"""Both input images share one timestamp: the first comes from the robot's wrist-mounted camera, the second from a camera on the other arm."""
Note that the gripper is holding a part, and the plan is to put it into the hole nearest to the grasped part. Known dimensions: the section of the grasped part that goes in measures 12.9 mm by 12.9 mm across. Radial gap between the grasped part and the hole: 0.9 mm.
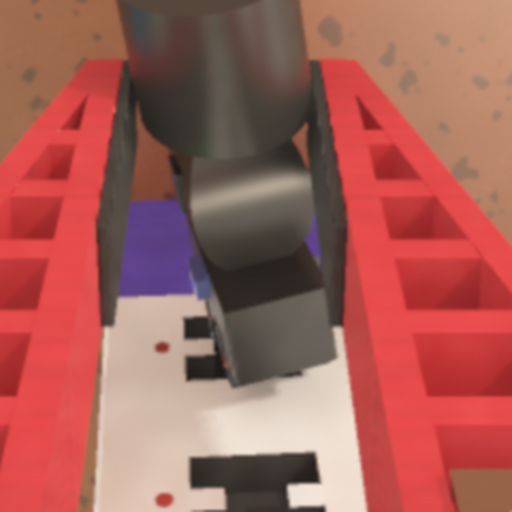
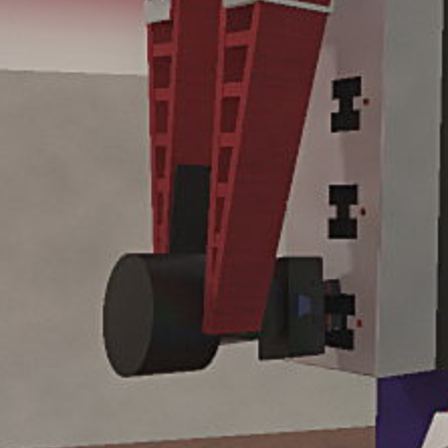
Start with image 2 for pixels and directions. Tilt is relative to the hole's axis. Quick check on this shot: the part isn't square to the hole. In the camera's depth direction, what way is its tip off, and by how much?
Away from the camera, 9°

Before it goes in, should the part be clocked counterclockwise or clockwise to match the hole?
clockwise

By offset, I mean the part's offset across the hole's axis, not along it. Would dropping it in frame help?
Yes

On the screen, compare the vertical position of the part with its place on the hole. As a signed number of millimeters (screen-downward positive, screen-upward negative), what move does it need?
+4.1 mm

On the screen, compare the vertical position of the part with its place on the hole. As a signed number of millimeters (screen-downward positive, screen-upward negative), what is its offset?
-4.1 mm

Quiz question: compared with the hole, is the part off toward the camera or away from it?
Away from it

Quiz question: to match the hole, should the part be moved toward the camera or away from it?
Toward it

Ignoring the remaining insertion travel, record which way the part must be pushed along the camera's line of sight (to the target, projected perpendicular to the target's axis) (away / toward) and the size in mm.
Toward, 3.0 mm

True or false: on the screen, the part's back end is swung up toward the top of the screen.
True

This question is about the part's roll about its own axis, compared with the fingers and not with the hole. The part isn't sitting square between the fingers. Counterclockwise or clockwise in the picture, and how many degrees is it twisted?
Counterclockwise, 12°

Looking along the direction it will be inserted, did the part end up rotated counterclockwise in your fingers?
Yes

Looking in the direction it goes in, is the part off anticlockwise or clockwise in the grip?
anticlockwise
